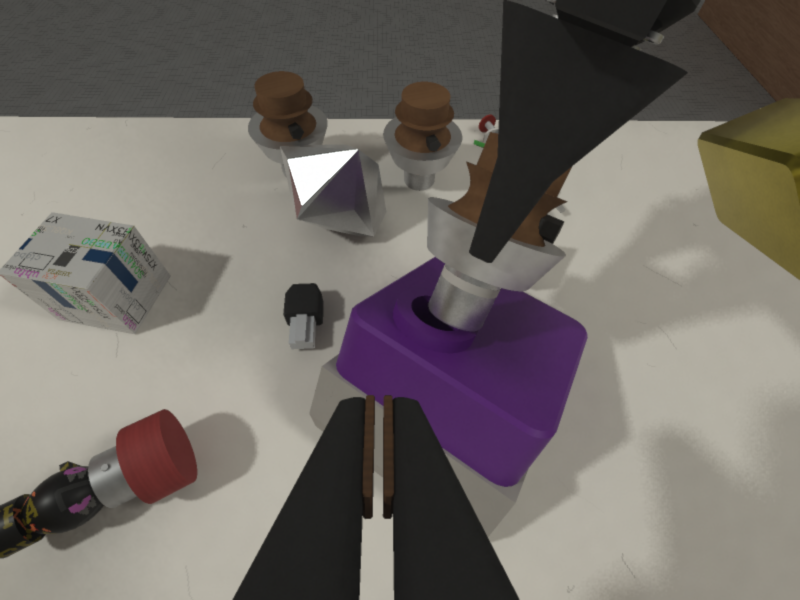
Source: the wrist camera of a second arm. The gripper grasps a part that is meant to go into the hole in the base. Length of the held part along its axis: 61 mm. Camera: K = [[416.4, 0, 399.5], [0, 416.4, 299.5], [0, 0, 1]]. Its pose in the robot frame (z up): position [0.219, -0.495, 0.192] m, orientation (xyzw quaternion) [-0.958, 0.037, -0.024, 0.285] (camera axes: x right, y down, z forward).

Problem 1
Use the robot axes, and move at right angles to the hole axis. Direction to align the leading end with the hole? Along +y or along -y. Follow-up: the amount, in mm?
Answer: +y, 5 mm
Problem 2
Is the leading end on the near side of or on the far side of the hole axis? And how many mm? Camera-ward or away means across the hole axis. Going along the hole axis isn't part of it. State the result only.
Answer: Near side, 2 mm
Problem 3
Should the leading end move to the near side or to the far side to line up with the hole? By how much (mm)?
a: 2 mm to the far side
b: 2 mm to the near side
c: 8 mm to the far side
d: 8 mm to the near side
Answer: a
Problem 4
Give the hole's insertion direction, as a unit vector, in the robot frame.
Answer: [-0.30, -0.36, -0.89]
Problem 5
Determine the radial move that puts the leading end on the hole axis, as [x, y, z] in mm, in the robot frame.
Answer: [-4.2, 4.7, -0.5]
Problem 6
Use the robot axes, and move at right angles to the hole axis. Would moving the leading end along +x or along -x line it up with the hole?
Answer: -x
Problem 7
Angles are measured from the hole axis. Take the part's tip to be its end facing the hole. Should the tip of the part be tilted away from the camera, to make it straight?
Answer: Yes
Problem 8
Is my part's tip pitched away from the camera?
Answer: No.
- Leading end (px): (454, 316)
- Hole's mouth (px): (438, 312)
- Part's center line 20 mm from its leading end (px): (477, 266)
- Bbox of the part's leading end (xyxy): [428, 302, 479, 331]
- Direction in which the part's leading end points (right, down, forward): [-0.34, 0.87, 0.35]
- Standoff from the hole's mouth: 3 mm
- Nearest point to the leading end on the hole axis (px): (440, 306)
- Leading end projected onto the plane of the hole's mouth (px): (451, 322)
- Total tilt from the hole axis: 11°
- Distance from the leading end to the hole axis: 6 mm
